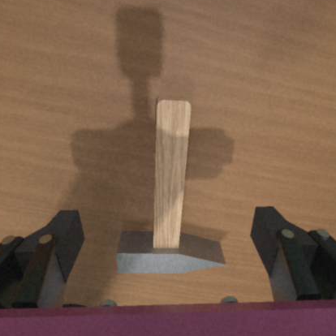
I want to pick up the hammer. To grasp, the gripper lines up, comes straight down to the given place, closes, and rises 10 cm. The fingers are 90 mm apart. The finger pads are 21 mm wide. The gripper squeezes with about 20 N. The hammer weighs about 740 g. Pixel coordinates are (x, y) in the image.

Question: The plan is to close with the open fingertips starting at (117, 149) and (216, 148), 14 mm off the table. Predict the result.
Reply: It swings in the fingers, since they grip too far from its center of mass.
